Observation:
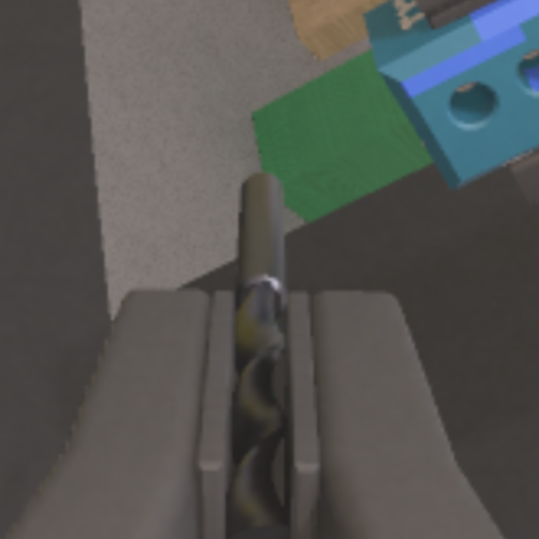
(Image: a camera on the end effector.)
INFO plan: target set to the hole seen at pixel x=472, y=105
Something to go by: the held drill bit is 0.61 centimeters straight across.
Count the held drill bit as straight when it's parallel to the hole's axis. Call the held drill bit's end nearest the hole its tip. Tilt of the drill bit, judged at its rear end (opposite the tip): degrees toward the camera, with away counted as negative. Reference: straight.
11.8°
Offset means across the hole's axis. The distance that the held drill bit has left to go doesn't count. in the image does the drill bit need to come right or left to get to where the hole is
right
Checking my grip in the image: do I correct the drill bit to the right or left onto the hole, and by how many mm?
Right, 31.6 mm
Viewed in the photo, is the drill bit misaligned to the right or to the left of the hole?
Left
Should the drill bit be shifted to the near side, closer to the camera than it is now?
Yes
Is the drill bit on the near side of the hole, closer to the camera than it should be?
No
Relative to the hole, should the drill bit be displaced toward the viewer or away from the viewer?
Toward the viewer
